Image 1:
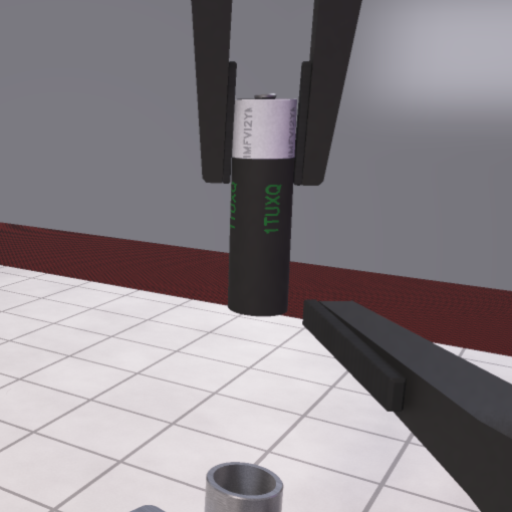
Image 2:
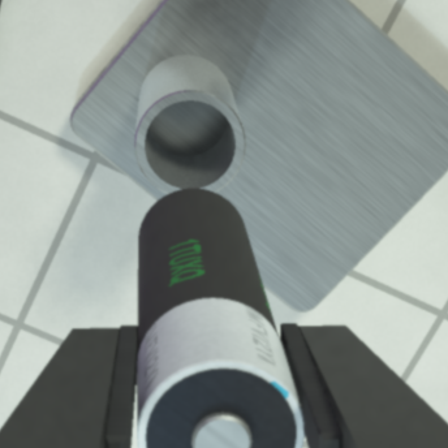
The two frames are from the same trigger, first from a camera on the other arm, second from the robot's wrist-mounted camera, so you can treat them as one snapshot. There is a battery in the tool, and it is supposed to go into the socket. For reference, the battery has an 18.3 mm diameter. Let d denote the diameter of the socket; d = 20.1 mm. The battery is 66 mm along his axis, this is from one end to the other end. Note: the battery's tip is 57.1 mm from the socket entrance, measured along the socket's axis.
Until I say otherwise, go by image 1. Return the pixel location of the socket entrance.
(244, 479)
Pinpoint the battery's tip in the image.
(257, 309)
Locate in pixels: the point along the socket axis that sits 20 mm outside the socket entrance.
(247, 422)
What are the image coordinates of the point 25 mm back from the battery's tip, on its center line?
(260, 230)
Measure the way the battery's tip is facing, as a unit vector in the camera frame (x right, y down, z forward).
[0.01, 0.98, 0.19]
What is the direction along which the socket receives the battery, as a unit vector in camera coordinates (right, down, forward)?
[-0.01, 0.98, 0.19]
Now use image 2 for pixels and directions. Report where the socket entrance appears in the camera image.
(190, 145)
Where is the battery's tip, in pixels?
(192, 239)
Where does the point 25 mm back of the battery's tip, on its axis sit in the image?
(200, 296)
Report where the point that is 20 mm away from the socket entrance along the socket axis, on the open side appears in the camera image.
(192, 169)
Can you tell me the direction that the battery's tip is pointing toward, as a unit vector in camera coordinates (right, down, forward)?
[-0.03, -0.33, 0.94]
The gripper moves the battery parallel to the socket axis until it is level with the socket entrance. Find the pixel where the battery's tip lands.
(185, 154)
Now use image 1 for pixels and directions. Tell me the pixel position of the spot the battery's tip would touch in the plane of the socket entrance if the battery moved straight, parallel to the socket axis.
(247, 476)
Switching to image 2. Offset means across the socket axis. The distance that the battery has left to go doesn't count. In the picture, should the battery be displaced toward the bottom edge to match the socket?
No
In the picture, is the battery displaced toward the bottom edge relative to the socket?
Yes
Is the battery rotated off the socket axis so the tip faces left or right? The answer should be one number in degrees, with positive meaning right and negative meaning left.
-1.3
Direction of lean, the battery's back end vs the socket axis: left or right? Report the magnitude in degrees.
1.3° right
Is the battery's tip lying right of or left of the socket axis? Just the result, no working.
Left
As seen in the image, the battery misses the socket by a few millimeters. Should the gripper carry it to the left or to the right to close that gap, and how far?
To the right, 1.0 mm
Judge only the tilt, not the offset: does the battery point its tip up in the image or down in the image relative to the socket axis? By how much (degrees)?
0.0°
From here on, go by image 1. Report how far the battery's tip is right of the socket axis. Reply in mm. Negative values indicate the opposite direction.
0.8
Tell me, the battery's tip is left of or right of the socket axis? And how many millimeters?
0.8 mm right
